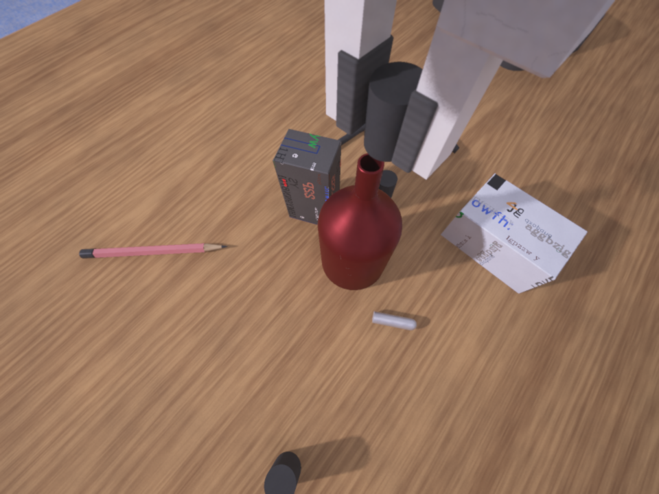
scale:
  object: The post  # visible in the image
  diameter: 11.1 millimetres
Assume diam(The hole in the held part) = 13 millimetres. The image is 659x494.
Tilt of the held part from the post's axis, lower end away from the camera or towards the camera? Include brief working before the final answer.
Lower end at x=386, y=143
20 mm back along its center line: x=397, y=93
If it were straight, that would be at x=399, y=91
The difference has a component of 2.8 px towards the camera
At about 2.39 px/mm, that's 2.8 / 2.39 = 1.2 mm
Its rear end leans asin(1.2 / 20) = 3° that way, so its lower end points away from the camera
So: away

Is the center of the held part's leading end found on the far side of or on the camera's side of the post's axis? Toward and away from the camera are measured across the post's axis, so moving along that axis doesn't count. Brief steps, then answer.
Lower end at x=386, y=143, post at x=371, y=163
Gap along the axis ≈ 14.0 mm
Pushed straight on, it lands at x=380, y=169
Its miss has a component of 4.6 px towards the camera
Scale that way ≈ 1.96 px/mm
Offset = 4.6 / 1.96 = 2.3 mm
So: camera's side

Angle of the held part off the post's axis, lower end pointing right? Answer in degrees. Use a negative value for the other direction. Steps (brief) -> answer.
Lower end at x=386, y=143
20 mm back along its center line: x=397, y=93
If it were straight, that would be at x=399, y=91
The difference has a component of 1.5 px left
At about 3.52 px/mm, that's 1.5 / 3.52 = 0.4 mm
Its rear end leans asin(0.4 / 20) = 1° that way, so its lower end points right
So: 1
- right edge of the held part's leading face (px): x=410, y=146
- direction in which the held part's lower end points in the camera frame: [0.05, 0.35, 0.94]
